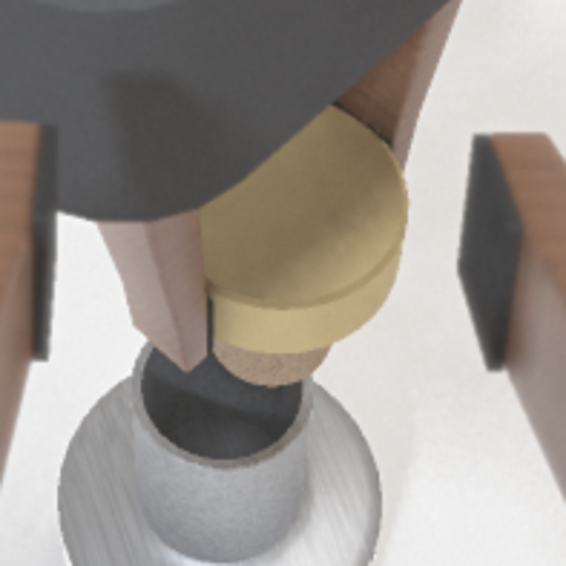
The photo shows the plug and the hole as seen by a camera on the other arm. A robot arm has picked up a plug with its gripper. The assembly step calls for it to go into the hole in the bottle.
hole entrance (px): [221, 385]
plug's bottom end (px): [270, 330]
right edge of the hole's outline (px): [302, 390]
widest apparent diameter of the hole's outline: 162 px
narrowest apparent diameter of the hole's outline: 144 px
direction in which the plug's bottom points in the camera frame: [0.06, 0.55, 0.83]
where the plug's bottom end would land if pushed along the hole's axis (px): [268, 366]
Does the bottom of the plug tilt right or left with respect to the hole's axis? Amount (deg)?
0°
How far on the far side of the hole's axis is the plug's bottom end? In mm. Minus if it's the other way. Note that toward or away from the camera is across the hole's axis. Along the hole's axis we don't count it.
4.6
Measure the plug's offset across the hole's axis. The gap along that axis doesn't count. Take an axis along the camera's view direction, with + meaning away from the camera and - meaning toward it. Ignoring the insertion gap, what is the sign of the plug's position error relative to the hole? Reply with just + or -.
+
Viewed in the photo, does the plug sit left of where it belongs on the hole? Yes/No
No
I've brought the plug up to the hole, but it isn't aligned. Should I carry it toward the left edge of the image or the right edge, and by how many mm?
The left edge, 8.6 mm
